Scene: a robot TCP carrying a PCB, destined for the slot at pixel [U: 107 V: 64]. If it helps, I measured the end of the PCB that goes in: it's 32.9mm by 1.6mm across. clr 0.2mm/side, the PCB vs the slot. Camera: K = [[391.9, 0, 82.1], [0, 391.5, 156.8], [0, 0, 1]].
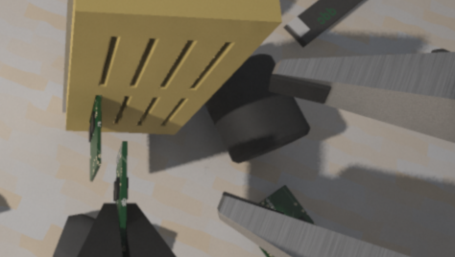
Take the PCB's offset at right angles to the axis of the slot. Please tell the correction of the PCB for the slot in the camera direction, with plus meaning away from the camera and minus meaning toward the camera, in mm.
-7.0 mm
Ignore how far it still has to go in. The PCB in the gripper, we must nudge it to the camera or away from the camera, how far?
To the camera, 7.0 mm.
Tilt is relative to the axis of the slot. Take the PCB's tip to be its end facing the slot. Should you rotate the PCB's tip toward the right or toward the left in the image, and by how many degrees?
Toward the left, 2°
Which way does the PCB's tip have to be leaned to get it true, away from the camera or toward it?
Away
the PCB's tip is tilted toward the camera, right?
yes
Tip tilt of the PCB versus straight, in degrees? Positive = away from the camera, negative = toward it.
-6°
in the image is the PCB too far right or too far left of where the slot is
too far right
